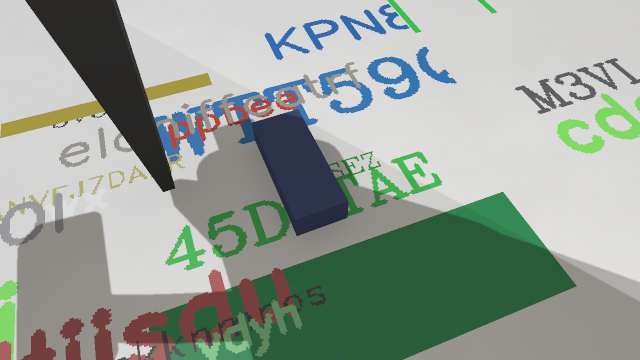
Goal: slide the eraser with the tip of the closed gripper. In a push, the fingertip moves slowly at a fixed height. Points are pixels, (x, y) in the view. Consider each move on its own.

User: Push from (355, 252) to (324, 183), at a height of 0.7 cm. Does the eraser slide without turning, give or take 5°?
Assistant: No.

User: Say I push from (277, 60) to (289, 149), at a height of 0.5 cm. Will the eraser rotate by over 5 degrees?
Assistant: No

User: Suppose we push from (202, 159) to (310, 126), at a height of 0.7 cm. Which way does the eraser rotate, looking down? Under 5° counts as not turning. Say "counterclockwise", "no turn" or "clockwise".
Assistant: clockwise

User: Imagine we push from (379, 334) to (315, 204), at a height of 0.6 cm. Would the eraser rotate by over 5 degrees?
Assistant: No.

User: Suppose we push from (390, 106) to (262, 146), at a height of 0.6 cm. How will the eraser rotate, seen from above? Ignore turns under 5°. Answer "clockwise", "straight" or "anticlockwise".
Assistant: anticlockwise

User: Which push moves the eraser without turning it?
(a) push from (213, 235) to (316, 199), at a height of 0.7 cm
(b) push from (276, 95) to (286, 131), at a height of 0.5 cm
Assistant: (b)

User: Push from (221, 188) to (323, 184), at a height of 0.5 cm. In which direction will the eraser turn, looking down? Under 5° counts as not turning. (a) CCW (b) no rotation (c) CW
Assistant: a

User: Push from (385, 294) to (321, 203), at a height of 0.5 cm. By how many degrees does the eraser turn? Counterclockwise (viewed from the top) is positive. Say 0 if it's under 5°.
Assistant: 0

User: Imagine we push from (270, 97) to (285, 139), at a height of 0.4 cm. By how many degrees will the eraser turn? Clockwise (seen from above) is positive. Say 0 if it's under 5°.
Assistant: 0
